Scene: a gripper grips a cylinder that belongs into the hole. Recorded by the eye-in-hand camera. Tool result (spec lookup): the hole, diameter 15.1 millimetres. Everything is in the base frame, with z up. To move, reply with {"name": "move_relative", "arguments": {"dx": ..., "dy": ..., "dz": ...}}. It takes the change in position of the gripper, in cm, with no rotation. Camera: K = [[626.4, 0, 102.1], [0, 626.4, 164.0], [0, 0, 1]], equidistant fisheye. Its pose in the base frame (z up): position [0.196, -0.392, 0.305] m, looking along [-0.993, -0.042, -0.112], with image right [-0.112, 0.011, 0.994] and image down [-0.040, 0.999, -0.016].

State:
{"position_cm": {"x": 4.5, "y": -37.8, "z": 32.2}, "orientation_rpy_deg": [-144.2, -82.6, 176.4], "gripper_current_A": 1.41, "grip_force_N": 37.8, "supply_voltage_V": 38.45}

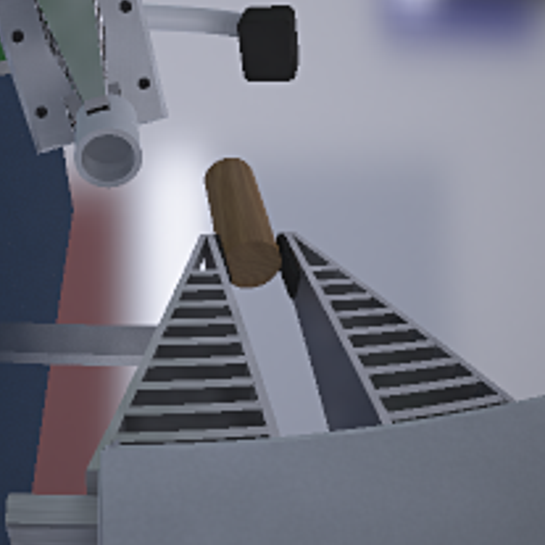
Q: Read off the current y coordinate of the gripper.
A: -37.8 cm

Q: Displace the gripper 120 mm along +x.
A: {"name": "move_relative", "arguments": {"dx": 12.0, "dy": 0.0, "dz": 0.0}}
